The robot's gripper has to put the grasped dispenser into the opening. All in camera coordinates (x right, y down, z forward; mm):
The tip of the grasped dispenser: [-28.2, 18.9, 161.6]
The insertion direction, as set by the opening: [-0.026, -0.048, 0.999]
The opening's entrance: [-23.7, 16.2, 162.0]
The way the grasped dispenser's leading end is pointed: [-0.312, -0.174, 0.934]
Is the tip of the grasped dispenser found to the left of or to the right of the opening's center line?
Left

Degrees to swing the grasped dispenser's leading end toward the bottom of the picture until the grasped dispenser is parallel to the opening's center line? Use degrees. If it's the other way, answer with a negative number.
7

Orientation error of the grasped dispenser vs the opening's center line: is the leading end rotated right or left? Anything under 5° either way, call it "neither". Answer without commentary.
Left

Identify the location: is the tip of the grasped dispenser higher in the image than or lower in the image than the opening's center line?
Lower
